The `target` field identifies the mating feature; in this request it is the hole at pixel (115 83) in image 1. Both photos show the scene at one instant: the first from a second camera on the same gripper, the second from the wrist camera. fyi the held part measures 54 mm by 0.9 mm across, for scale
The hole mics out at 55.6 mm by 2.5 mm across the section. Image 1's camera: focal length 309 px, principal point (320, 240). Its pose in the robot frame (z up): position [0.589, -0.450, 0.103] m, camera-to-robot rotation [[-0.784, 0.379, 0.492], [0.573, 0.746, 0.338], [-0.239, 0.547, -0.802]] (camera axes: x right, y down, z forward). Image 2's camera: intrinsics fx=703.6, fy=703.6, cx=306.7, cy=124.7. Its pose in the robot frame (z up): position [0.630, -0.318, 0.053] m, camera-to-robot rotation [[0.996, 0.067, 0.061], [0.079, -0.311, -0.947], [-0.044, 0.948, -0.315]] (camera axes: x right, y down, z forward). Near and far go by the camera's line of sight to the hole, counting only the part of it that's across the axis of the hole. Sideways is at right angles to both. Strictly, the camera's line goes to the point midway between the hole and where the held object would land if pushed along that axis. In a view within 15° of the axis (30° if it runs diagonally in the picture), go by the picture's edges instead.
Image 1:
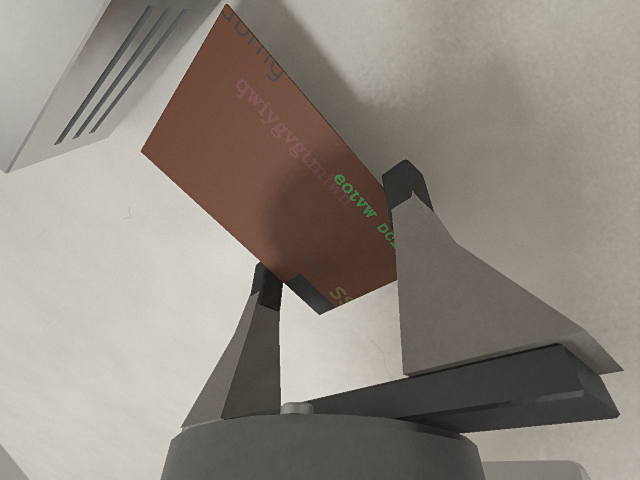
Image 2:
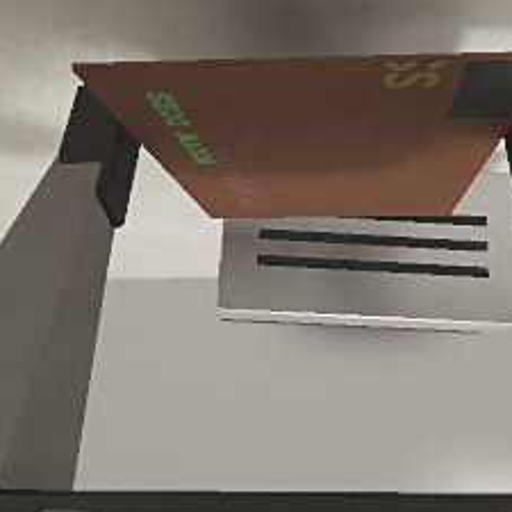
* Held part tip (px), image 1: (175, 90)
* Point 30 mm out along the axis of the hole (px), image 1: (193, 173)
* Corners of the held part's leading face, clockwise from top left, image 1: (222, 8), (224, 8), (143, 147), (141, 148)
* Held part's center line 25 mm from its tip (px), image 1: (243, 159)
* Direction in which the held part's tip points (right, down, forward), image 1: [-0.68, -0.69, -0.27]
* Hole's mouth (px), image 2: (374, 240)
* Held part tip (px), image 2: (329, 215)
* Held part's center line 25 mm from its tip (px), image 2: (326, 189)
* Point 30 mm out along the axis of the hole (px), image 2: (399, 216)
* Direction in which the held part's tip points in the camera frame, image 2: [0.06, 0.32, 0.94]
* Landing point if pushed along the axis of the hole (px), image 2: (324, 223)
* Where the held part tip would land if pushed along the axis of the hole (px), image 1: (145, 52)
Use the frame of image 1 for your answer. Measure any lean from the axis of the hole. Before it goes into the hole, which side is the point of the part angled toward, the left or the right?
It's angled toward the left.
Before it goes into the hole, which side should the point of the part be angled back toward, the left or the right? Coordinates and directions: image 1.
It should be angled back toward the right.
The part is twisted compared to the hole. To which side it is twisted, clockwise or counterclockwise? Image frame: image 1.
Counterclockwise
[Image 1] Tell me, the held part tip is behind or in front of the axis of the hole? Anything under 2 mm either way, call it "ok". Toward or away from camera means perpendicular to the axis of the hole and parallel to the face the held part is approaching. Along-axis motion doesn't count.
In front
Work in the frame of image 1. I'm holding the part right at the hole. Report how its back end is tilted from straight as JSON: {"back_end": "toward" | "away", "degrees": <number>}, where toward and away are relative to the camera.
{"back_end": "toward", "degrees": 4.6}
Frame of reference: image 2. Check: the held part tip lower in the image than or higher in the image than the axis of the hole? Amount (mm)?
Higher, 4 mm
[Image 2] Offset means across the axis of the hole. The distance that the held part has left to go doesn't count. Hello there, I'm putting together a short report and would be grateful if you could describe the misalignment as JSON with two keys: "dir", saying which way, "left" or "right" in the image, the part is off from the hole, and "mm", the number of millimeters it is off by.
{"dir": "left", "mm": 12}
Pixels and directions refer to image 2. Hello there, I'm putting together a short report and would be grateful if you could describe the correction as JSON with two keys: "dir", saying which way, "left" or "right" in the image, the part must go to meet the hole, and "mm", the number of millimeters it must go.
{"dir": "right", "mm": 12}
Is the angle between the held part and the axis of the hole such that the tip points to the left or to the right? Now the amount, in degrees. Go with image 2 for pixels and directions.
Right, 7.8°
